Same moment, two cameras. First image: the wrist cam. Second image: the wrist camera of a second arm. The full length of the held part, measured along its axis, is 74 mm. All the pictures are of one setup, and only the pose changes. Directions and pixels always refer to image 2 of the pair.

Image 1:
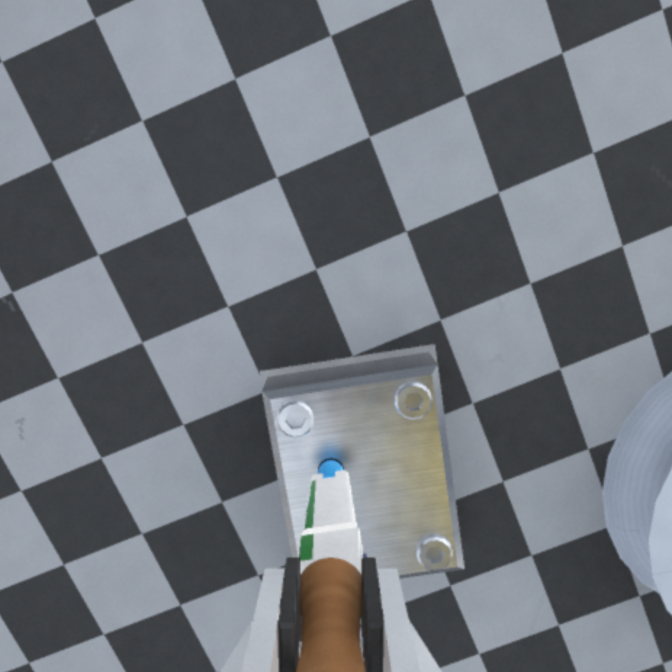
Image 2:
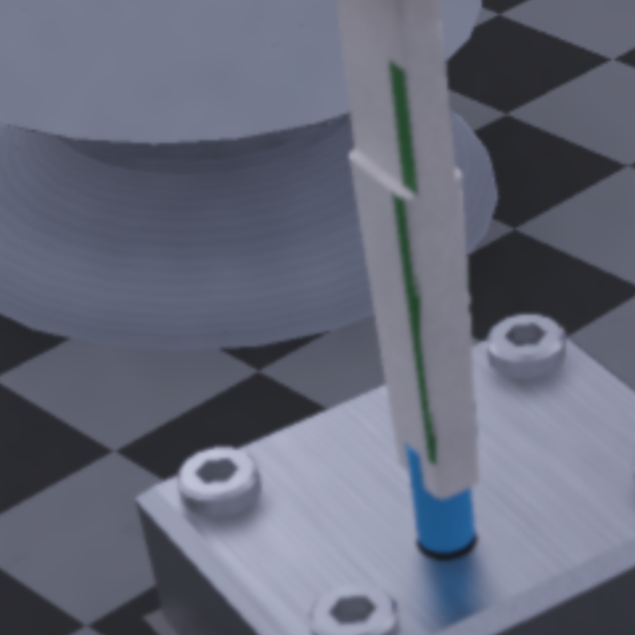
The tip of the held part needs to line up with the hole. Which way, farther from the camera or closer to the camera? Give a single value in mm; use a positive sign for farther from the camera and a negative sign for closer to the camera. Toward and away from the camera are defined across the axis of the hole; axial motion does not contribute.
0

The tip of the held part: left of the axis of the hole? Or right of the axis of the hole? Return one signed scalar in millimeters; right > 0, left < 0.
0
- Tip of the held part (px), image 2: (446, 533)
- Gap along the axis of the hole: 1 mm

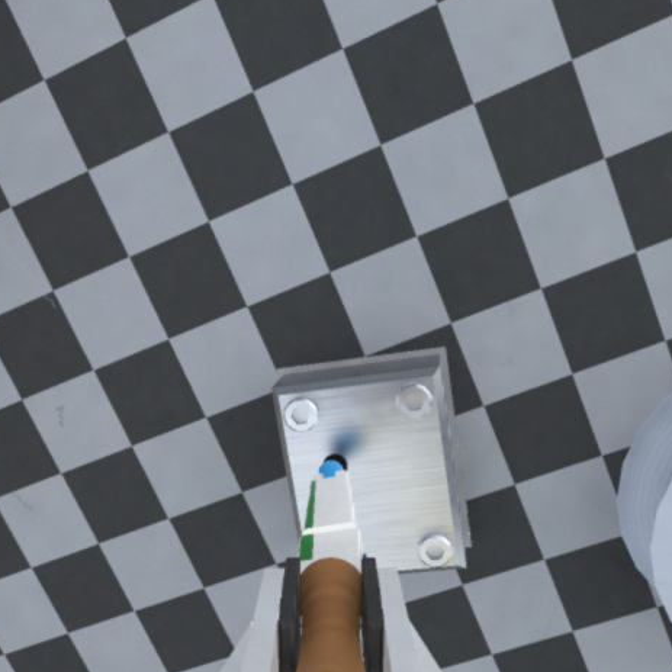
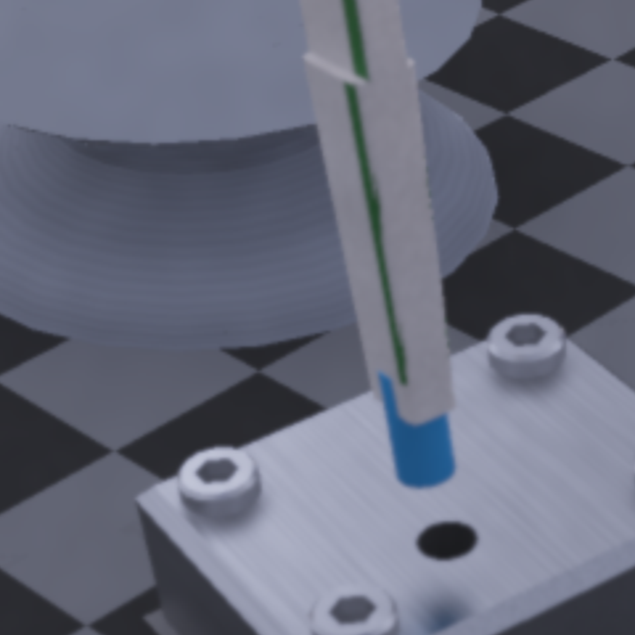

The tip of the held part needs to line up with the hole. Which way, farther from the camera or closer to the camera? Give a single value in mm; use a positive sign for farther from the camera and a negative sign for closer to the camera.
0

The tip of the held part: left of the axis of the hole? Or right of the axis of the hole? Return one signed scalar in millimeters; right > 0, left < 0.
-1
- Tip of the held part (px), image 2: (426, 473)
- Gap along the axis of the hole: 7 mm

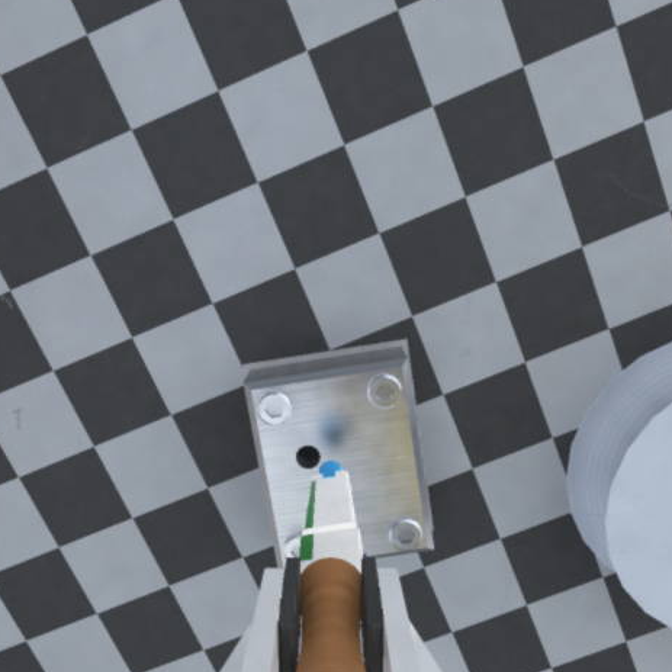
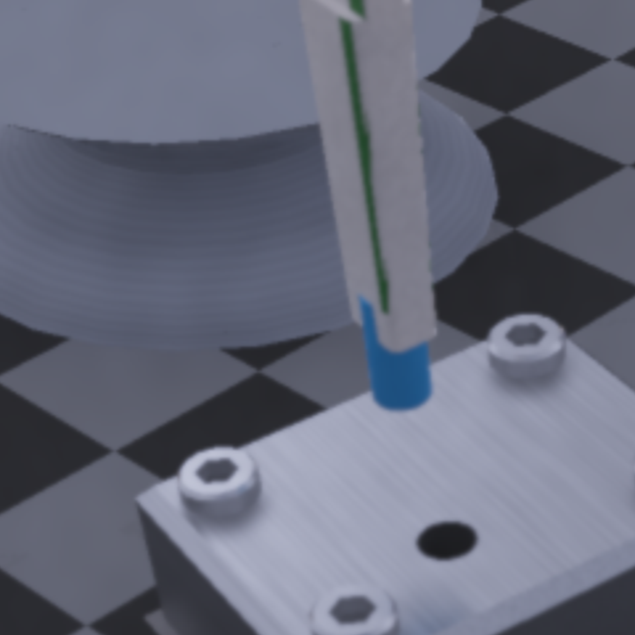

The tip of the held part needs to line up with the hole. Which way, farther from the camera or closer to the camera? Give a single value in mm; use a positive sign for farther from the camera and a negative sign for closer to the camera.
-4

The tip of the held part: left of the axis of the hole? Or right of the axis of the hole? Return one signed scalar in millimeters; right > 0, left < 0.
-2
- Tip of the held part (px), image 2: (402, 394)
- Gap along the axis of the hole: 11 mm

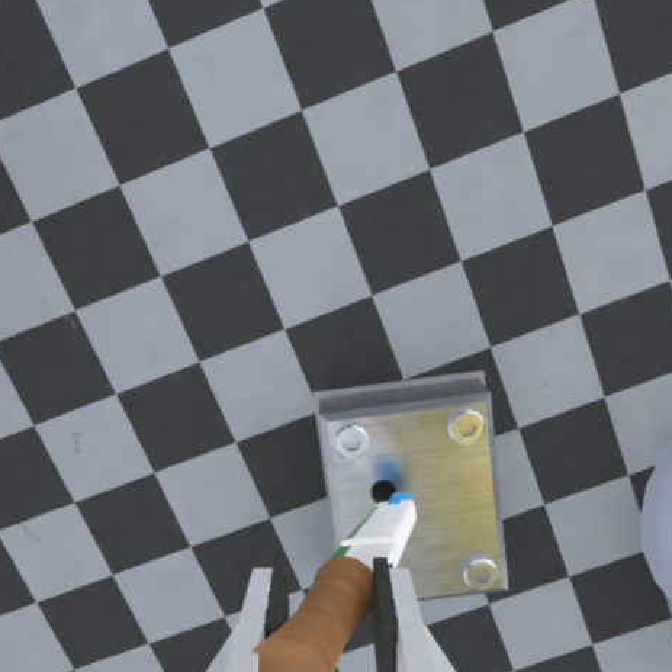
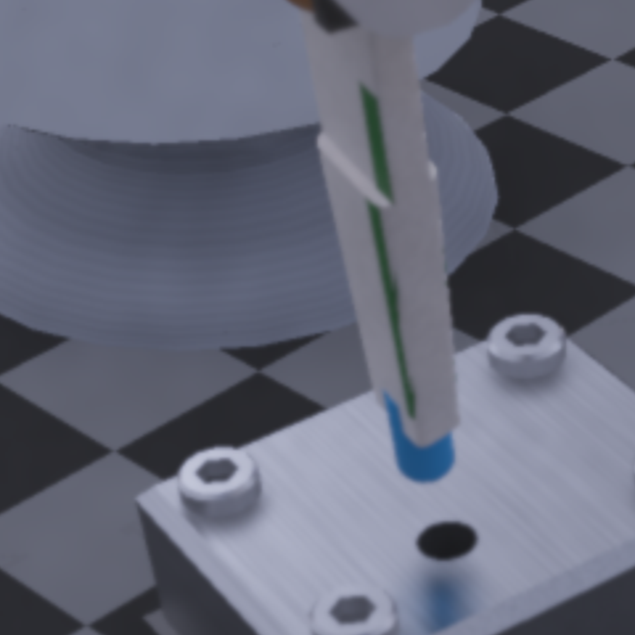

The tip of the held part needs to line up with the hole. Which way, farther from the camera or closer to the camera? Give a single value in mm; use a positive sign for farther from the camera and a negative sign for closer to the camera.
-3

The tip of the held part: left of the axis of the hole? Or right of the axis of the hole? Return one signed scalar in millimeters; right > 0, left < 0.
-1
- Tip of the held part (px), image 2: (425, 460)
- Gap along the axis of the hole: 6 mm

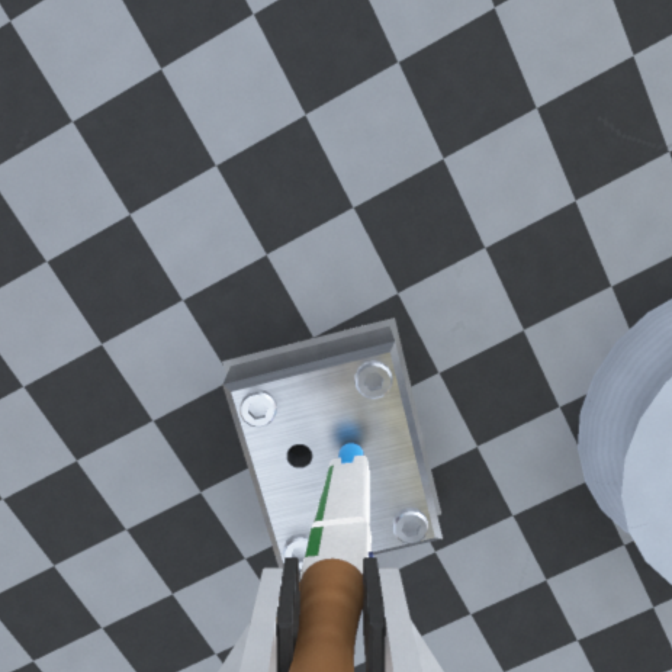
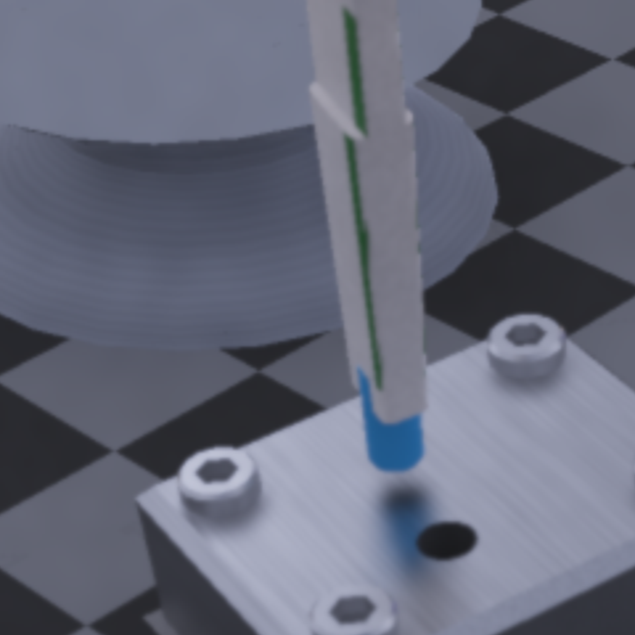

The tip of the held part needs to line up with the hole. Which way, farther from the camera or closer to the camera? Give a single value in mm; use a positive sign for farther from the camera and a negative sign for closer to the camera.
-9

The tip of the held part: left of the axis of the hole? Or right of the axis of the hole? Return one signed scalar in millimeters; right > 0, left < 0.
-3
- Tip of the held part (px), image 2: (396, 454)
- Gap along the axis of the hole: 2 mm

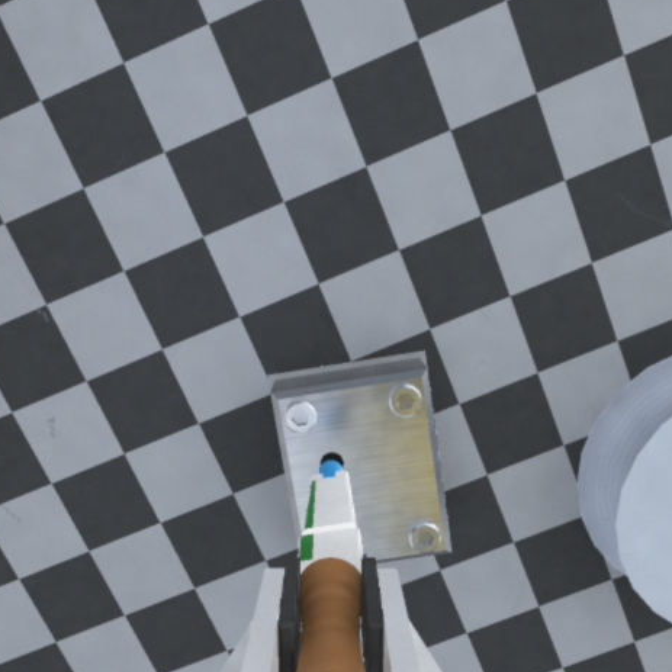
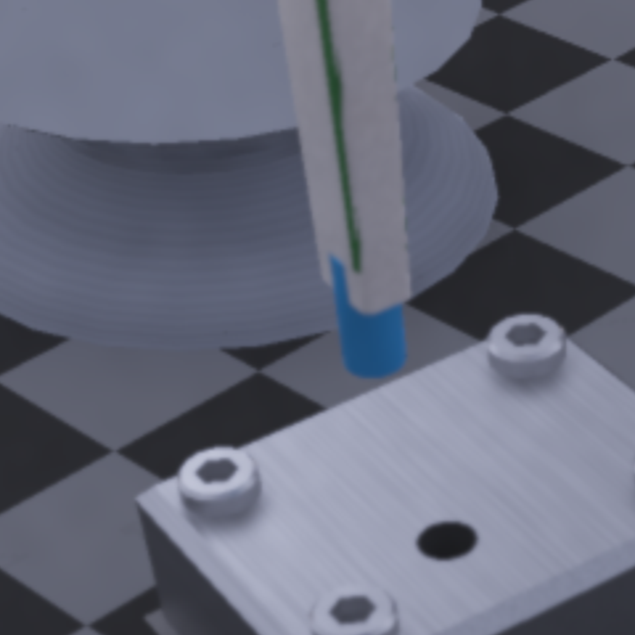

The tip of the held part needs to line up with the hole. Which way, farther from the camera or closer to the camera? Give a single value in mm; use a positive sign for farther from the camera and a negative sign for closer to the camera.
+2

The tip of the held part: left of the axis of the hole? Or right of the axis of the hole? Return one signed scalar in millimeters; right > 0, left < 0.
-4
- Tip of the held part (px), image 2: (375, 360)
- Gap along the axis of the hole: 18 mm
